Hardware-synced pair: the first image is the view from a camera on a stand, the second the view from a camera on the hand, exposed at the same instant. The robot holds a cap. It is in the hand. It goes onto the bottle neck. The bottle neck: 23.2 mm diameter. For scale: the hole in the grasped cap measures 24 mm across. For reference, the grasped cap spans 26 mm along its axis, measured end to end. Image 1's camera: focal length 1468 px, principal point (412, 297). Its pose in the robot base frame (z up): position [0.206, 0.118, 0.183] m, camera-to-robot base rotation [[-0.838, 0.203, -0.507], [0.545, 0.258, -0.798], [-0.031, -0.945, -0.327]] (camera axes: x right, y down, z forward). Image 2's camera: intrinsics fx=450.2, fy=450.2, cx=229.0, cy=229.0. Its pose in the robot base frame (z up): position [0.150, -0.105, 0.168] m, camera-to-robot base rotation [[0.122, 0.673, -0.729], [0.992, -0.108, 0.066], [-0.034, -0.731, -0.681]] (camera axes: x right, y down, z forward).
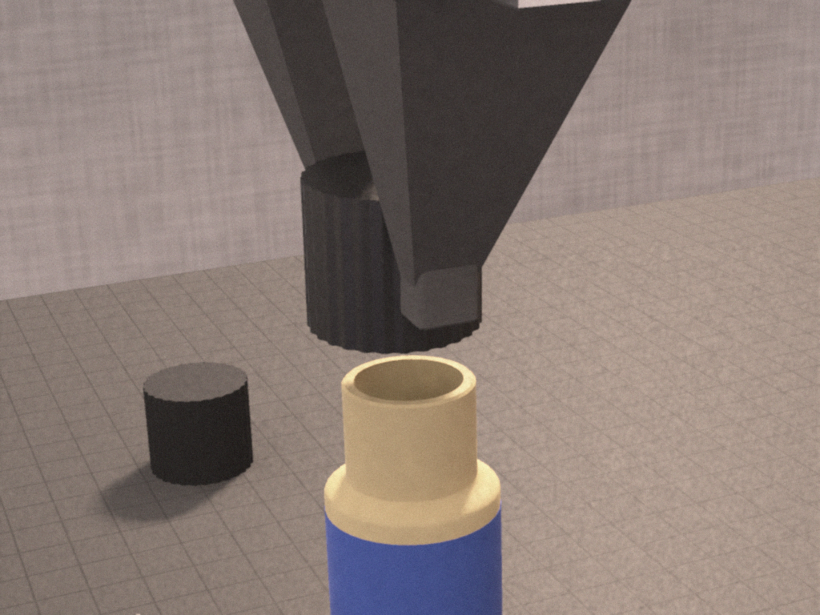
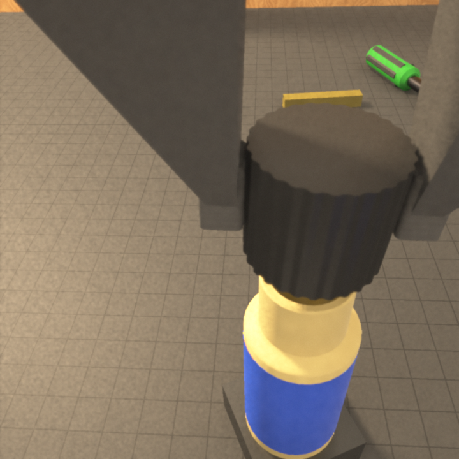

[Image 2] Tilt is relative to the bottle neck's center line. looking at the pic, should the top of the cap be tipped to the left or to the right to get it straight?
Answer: left

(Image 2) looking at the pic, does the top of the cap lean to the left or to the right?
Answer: right
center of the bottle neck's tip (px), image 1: (408, 379)
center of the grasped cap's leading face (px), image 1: (394, 319)
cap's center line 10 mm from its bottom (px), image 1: (393, 263)
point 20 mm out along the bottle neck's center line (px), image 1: (404, 268)
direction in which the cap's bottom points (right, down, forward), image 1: [0.02, 0.93, 0.36]
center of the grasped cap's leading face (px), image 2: (311, 245)
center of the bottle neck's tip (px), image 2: (308, 273)
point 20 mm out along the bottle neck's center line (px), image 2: (316, 208)
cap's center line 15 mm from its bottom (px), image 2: (321, 190)
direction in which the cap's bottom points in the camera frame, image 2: [-0.01, 0.73, 0.69]
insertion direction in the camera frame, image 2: [0.03, 0.73, 0.68]
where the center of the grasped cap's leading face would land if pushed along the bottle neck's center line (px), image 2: (306, 279)
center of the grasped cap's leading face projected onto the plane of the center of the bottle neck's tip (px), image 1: (396, 380)

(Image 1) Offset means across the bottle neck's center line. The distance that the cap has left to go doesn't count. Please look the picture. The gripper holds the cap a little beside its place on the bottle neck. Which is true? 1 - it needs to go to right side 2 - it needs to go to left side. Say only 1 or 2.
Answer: 1

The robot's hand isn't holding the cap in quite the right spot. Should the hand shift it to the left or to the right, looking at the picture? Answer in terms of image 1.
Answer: It should shift it to the right.
